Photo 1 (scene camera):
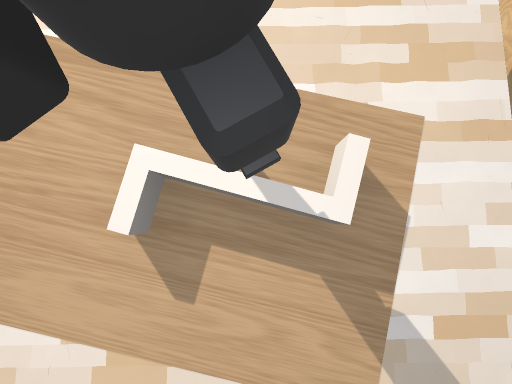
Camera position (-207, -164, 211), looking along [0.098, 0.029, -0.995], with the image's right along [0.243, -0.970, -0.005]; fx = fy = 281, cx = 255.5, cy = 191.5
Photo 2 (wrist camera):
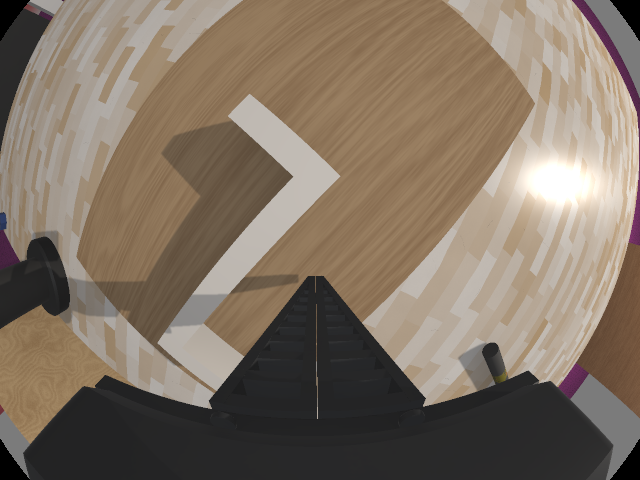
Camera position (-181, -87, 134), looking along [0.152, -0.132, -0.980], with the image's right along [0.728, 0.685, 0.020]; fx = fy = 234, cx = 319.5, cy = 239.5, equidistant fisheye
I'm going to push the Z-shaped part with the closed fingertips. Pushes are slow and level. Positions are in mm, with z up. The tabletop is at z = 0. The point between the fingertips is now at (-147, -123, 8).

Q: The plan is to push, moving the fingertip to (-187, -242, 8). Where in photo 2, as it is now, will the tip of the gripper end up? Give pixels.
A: (173, 346)

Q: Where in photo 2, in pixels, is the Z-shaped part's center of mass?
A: (232, 269)

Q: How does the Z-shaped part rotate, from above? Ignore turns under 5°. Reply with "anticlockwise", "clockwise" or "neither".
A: clockwise

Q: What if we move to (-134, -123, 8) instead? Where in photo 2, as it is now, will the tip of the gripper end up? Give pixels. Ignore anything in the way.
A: (332, 294)

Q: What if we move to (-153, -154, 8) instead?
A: (274, 308)
